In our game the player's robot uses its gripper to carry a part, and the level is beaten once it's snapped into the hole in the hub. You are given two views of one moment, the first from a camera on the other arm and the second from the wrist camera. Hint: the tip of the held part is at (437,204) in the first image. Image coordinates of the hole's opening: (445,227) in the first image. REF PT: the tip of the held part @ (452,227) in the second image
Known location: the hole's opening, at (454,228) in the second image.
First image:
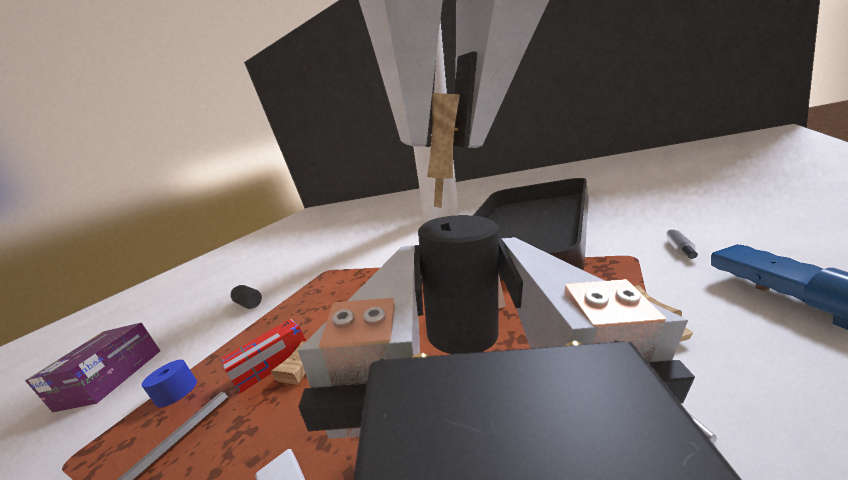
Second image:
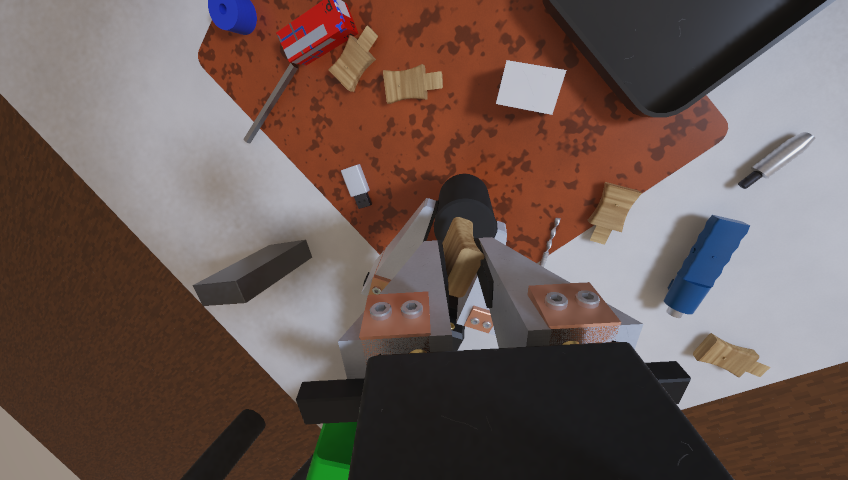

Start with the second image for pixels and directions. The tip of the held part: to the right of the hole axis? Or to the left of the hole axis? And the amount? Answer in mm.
Left, 1.3 mm

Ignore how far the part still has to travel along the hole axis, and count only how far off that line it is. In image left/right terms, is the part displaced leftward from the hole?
Yes

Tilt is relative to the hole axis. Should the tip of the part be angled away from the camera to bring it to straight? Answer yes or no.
yes

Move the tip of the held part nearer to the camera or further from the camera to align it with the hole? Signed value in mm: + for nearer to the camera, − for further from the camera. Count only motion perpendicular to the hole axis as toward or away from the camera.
-4.2

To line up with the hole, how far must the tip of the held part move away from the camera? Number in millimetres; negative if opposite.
4.2

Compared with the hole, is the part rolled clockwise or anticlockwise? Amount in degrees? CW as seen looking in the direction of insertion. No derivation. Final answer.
Clockwise, 3 deg

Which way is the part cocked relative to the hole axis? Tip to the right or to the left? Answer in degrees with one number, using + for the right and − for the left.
-7

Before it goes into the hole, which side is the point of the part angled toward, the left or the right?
It's angled toward the left.
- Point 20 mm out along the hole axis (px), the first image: (442,179)
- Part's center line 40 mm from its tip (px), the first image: (444,101)
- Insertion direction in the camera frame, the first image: [0.08, 0.94, 0.34]
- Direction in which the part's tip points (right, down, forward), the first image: [-0.05, 0.94, 0.35]
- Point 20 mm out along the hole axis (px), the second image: (454,244)
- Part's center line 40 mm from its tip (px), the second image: (462,271)
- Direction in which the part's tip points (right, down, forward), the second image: [-0.02, -0.47, 0.88]
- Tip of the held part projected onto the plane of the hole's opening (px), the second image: (452,220)
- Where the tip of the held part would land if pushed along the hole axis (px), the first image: (438,225)

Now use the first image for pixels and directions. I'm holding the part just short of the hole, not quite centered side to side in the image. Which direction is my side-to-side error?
Leftward.
